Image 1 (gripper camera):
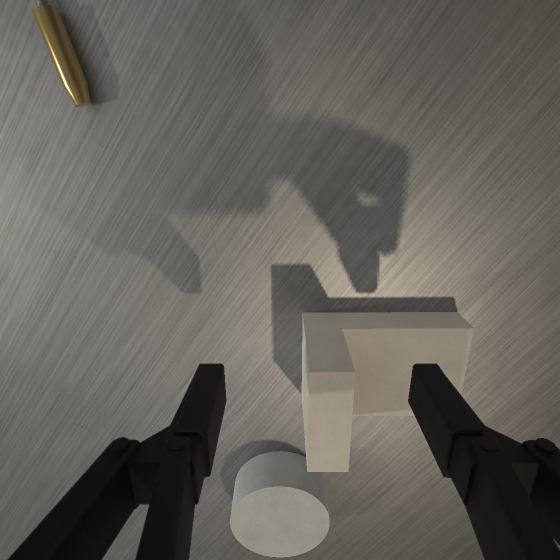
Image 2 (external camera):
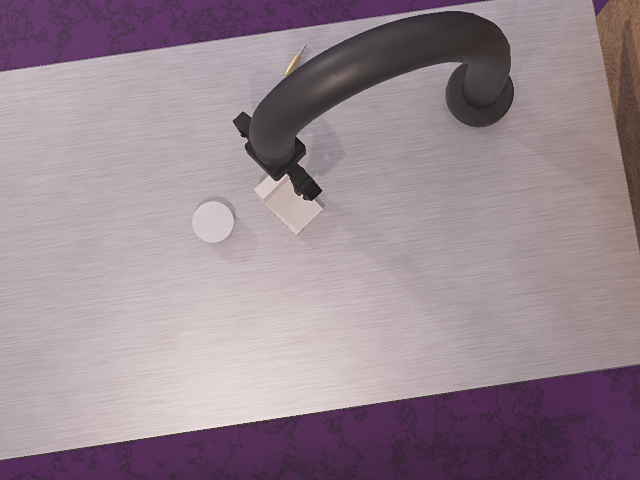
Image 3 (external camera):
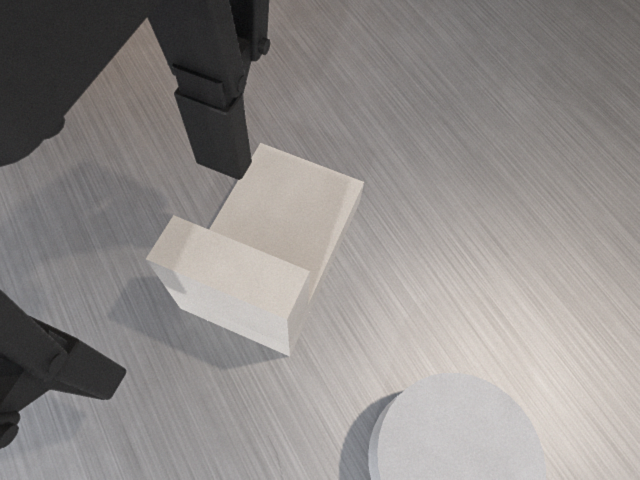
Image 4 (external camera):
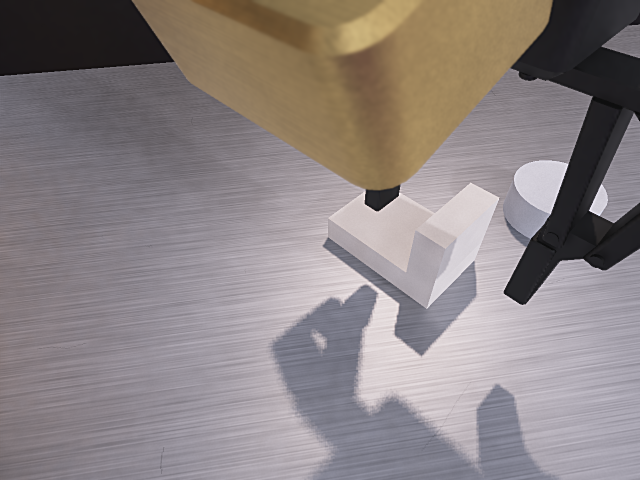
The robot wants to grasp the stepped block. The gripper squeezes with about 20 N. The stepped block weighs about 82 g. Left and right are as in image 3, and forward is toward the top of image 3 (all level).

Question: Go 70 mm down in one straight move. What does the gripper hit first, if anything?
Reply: The stepped block
